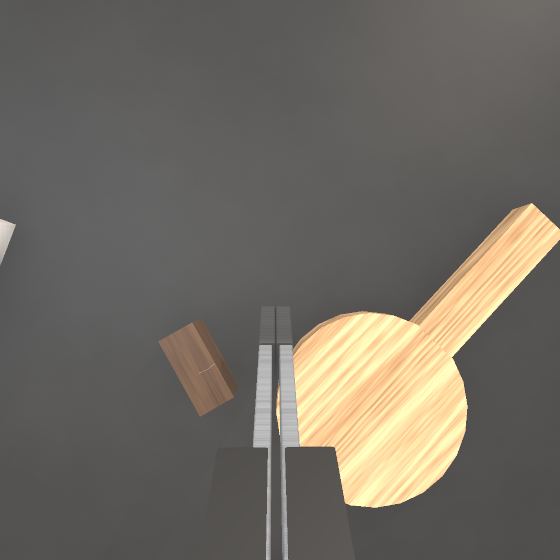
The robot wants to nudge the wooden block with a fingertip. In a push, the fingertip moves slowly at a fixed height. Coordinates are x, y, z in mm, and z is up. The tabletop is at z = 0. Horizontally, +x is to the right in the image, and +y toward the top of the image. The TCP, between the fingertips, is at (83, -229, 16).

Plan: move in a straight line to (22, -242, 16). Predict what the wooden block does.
It slides, and turns counterclockwise by about 30° (seen from above).

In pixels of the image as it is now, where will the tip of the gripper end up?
(163, 347)

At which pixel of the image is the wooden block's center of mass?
(200, 364)

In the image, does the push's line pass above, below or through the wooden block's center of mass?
Above it

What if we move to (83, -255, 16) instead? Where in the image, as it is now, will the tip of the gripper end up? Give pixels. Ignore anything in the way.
(275, 370)

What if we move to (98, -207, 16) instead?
(301, 282)

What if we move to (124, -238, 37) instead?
(358, 345)

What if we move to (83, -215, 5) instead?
(275, 296)

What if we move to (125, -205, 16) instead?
(350, 280)

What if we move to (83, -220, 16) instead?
(275, 306)
